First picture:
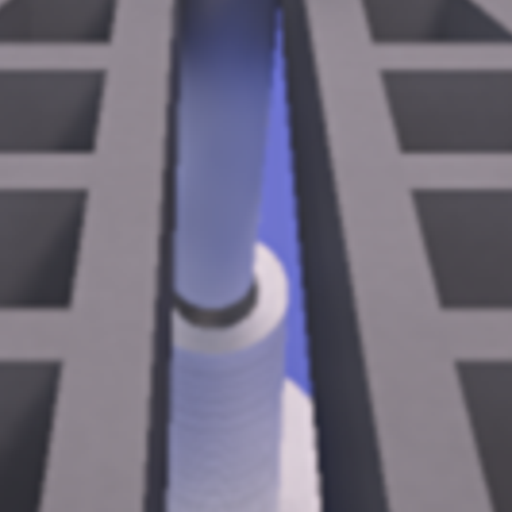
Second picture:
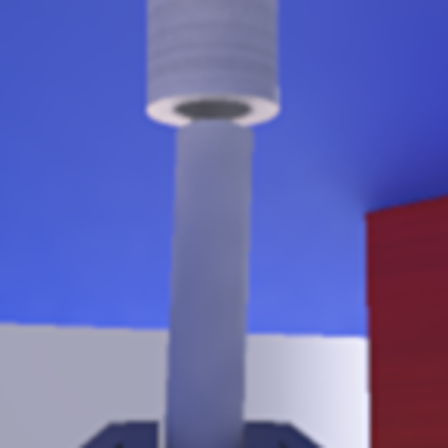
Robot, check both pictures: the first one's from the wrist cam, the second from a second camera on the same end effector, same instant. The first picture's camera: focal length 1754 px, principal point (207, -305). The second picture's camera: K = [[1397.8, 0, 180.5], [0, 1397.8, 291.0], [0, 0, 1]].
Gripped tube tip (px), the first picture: (211, 269)
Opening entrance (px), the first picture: (213, 289)
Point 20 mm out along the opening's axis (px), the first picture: (214, 137)
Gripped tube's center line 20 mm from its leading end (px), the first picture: (221, 131)
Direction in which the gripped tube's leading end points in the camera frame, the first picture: [-0.04, 0.78, 0.63]
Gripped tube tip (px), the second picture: (214, 132)
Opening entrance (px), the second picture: (212, 111)
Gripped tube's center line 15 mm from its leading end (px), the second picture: (209, 275)
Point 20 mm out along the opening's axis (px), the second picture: (213, 306)
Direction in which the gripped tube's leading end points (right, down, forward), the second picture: [0.04, -0.98, 0.22]
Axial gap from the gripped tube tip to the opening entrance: 2.1 mm
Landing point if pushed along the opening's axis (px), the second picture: (214, 112)
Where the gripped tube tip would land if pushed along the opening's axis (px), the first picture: (211, 284)
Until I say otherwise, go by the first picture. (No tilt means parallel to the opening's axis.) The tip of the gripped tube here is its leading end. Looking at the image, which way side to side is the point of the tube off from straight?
Left
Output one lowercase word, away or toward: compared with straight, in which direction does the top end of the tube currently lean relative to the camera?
toward
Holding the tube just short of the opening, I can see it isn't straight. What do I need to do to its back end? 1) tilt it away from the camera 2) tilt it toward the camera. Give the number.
1
